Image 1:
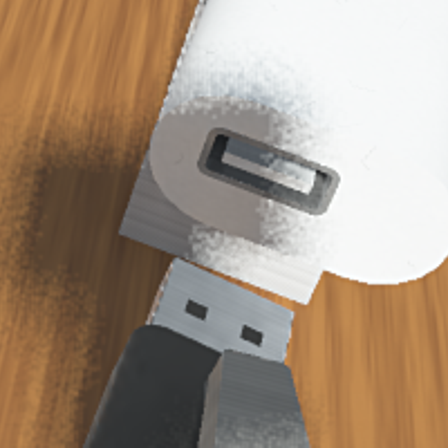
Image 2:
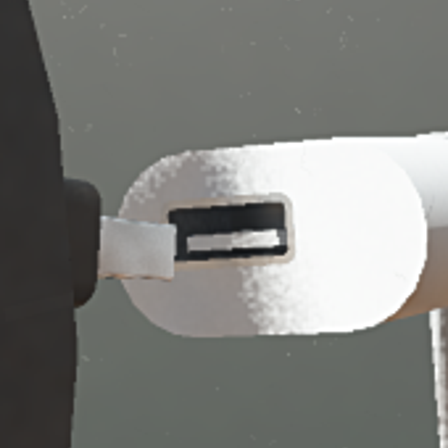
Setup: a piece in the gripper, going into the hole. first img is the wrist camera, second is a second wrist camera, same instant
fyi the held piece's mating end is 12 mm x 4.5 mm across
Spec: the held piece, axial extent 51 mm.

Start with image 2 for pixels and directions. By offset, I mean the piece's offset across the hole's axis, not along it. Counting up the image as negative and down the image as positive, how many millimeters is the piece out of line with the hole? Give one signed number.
+0.6 mm
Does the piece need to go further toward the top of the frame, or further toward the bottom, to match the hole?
Further toward the top
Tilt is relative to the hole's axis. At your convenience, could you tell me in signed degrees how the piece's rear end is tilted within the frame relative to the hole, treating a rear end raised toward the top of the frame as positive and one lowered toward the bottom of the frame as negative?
+7°
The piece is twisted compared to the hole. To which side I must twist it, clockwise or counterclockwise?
Counterclockwise
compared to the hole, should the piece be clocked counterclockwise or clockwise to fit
counterclockwise
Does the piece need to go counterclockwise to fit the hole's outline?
Yes
